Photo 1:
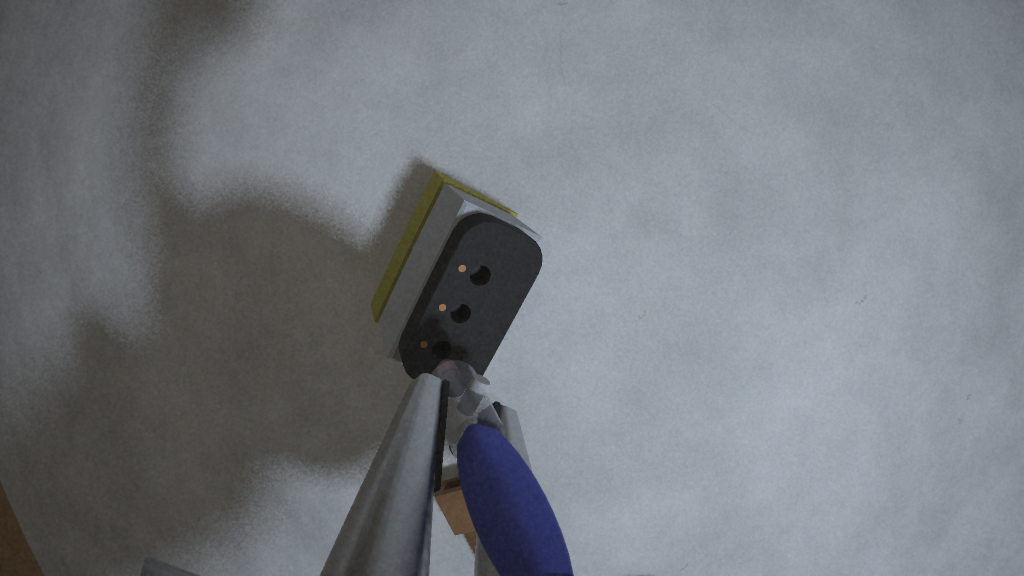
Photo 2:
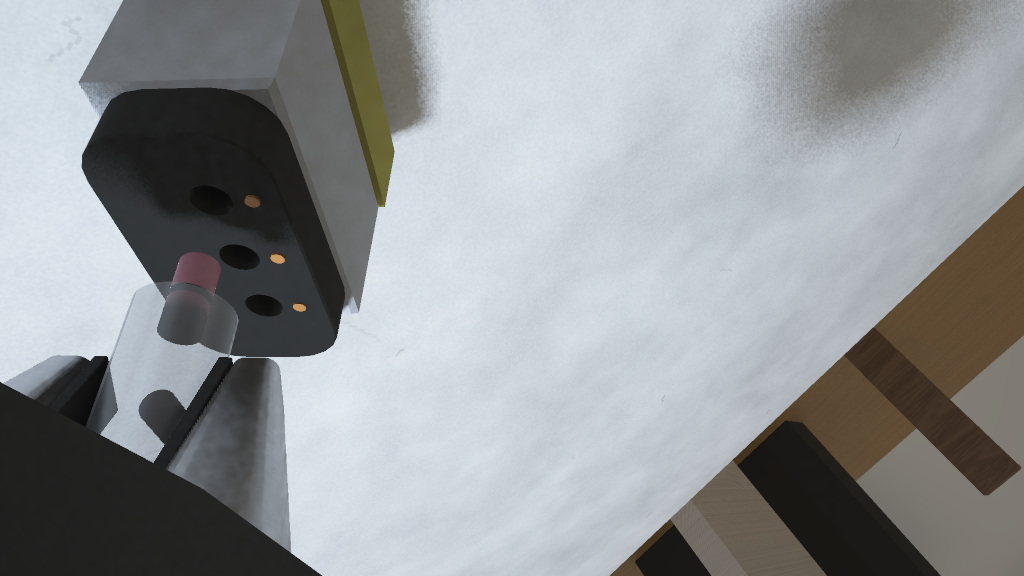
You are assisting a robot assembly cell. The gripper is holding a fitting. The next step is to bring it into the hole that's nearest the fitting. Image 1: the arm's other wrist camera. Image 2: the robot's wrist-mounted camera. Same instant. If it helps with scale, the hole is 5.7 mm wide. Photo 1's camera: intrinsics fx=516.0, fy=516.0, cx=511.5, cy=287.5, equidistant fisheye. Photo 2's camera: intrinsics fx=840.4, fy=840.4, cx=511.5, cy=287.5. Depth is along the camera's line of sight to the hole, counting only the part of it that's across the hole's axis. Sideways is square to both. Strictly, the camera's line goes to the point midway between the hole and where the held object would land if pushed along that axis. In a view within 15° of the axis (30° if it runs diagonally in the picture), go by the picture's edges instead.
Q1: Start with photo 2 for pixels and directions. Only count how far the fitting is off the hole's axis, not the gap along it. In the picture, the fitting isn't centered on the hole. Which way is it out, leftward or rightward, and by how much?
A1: Rightward, 1 mm

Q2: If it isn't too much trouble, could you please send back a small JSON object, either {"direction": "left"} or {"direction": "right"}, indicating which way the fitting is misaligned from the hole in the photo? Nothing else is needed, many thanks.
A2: {"direction": "right"}

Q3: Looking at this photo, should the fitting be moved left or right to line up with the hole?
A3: It should be moved left.
